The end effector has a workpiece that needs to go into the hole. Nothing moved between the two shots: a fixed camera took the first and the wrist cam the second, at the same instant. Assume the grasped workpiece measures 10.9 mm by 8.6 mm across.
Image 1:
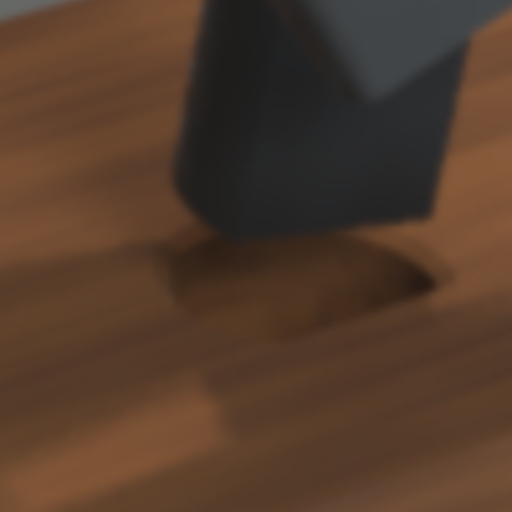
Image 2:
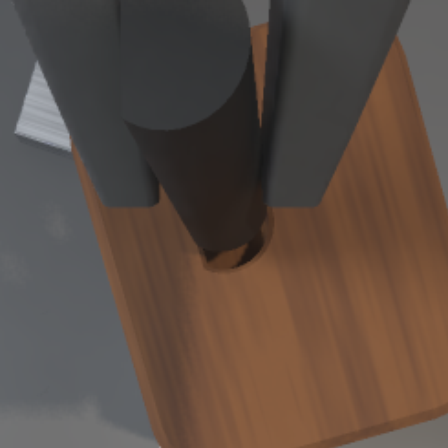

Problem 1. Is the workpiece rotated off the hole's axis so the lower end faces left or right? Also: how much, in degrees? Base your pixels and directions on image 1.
5° left
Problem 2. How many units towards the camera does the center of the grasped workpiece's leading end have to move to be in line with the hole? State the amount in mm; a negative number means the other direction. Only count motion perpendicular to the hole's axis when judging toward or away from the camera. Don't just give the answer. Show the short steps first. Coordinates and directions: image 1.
Image 1: lower end at [302, 190], hole at [305, 275]
Image 2: lower end at [221, 205], hole at [223, 222]
Let g be the gap along the axis, d the offset away from image 1's camera, and s the offset to the right in image 1
s ≈ -0.4 mm
In image 1 it looks 3.5 mm out along the axis: 0.89 g + 0.46 d = 3.5
In image 2 it looks -0.4 mm across the axis (right is positive): 0.91 d - 0.42 s = -0.4
Solving: g = 4.3 mm, d = -0.6 mm
Final answer: -0.6
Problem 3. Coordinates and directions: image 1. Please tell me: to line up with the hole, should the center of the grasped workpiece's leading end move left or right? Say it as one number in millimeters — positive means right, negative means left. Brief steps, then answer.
Lower end at [302, 190], hole at [305, 275]
Gap along the axis ≈ 4.2 mm
Pushed straight in, it lands at [293, 281]
Its miss has a component of 10.8 px left
Scale that way ≈ 24.2 px/mm
Offset = 10.8 / 24.2 = 0.4 mm
Final answer: +0.4
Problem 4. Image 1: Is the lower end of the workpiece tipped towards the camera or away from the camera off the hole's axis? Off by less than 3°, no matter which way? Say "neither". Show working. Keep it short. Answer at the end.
If it were straight, the workpiece would be seen about 64° from end-on
It's seen about 59° from end-on
Its back end leans 64 - 59 = 5° towards the camera, so its lower end points away from the camera
Final answer: away
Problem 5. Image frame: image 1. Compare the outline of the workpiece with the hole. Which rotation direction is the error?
Clockwise
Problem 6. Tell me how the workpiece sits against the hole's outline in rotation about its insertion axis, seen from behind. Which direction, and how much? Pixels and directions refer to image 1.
Clockwise, 16 degrees
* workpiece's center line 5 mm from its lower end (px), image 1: [322, 87]
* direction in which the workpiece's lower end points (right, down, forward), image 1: [-0.12, 0.85, 0.52]
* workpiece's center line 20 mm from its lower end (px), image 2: [197, 133]
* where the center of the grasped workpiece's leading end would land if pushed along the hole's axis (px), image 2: [220, 217]
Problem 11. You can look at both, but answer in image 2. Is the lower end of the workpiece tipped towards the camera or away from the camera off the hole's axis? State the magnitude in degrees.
2° away
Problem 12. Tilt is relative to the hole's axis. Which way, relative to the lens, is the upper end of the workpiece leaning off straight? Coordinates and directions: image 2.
Toward the lens
